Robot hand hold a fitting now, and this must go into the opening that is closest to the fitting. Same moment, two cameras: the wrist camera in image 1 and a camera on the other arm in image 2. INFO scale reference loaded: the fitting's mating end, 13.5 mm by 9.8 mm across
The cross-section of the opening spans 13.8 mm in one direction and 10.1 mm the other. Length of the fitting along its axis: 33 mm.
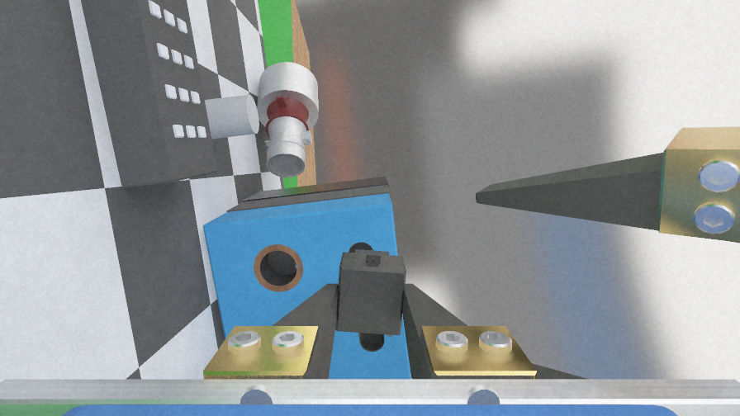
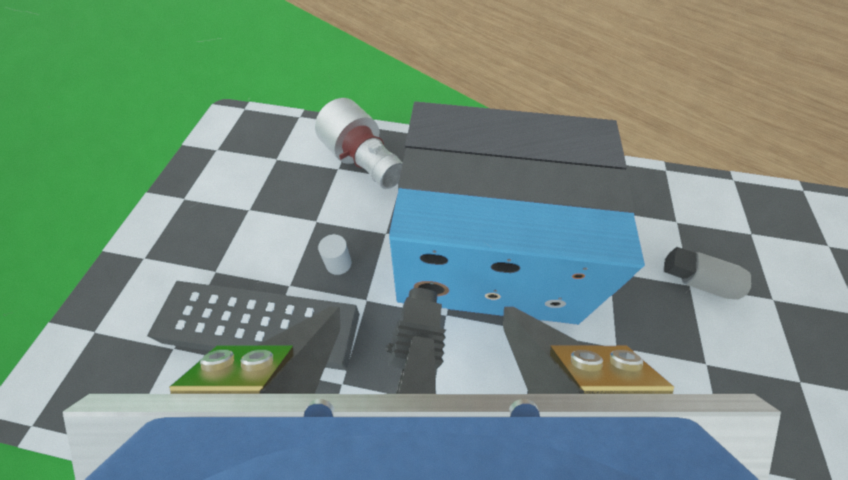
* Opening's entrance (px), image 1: (361, 258)
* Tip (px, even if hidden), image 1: (370, 266)
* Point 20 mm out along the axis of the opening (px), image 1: (360, 274)
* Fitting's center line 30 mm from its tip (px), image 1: (370, 298)
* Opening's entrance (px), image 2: (433, 259)
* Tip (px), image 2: (423, 292)
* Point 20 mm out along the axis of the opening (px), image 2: (429, 296)
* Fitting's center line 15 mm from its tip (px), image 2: (419, 323)
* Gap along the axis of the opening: 20.3 mm
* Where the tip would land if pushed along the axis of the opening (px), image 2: (428, 254)
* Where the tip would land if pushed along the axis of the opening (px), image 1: (370, 251)
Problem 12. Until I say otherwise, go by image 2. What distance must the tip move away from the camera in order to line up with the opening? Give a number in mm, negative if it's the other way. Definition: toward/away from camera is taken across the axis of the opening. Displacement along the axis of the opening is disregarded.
3.9
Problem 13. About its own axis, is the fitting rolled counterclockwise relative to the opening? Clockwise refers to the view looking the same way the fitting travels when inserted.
No
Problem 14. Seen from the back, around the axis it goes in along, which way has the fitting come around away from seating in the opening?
Clockwise
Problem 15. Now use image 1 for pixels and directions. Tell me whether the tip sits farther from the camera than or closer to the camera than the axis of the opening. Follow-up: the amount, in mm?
Closer, 3.4 mm
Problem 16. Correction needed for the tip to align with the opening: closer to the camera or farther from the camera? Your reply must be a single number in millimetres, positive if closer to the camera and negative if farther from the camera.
-3.4
